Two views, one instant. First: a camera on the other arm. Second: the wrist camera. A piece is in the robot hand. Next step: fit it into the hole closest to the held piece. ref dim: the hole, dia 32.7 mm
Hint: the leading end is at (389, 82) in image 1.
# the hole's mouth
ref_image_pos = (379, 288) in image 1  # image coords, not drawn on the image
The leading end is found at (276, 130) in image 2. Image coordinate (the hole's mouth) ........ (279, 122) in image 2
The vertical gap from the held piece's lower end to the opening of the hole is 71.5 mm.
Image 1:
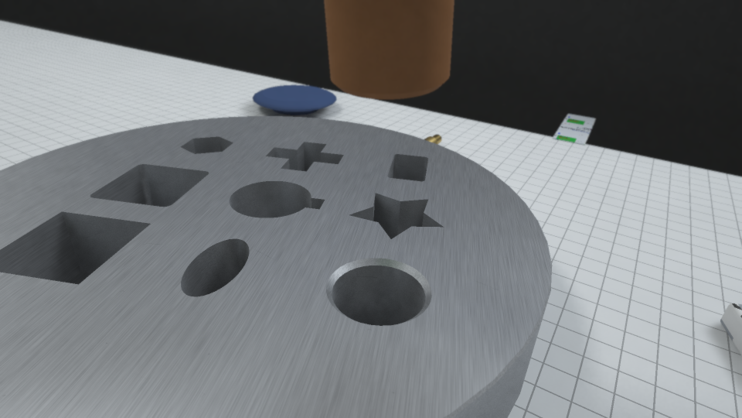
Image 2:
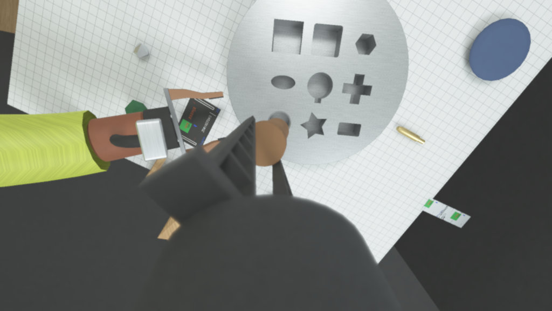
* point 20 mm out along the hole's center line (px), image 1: (382, 239)
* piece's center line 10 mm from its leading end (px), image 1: (389, 43)
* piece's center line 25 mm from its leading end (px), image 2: (274, 133)
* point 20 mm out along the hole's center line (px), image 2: (279, 124)
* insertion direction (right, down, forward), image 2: [0.03, -0.30, 0.95]
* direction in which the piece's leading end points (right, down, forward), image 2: [0.11, -0.22, 0.97]
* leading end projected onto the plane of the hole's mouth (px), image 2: (277, 122)
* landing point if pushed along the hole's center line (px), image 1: (376, 292)

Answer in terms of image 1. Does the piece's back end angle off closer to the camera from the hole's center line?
yes

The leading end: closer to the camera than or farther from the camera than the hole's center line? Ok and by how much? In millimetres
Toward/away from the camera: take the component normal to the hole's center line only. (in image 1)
2.4 mm closer

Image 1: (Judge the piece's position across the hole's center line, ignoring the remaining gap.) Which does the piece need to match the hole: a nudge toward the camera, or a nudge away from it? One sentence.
It needs a nudge away from the camera.

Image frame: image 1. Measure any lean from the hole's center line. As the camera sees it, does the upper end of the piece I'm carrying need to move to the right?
Yes

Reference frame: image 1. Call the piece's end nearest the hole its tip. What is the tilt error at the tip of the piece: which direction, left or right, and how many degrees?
Right, 4°

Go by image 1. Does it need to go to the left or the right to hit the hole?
right
